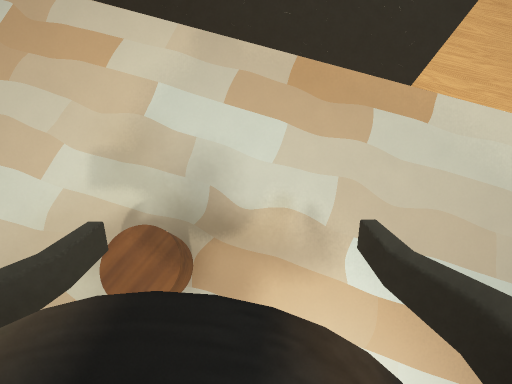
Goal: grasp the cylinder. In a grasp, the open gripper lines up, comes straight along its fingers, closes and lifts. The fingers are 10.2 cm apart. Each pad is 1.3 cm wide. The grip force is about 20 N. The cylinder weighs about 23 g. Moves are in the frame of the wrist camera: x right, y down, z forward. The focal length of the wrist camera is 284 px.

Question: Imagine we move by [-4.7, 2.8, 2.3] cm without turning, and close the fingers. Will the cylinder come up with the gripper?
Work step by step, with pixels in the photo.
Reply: Open fingertips: [34, 287] and [243, 285]
Their height above the table: 3.1 cm
Way in: clear.
The fingers overlap it by 0.3 cm from their tips.
They meet a corner or a slope.
That's too steep for friction to hold.
Answer: No

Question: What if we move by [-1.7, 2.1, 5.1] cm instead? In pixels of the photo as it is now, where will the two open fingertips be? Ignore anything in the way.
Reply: [123, 258] and [298, 256]

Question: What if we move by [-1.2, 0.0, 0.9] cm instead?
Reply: [88, 233] and [323, 231]

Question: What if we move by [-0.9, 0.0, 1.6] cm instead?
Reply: [104, 231] and [326, 229]

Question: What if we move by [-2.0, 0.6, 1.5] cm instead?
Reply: [80, 245] and [302, 243]

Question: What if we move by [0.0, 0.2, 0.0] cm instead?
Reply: [106, 240] and [358, 238]

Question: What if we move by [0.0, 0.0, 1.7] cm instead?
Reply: [124, 230] and [345, 229]

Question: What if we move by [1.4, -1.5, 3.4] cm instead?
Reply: [167, 198] and [362, 196]

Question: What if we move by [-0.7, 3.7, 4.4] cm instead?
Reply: [135, 290] and [318, 288]
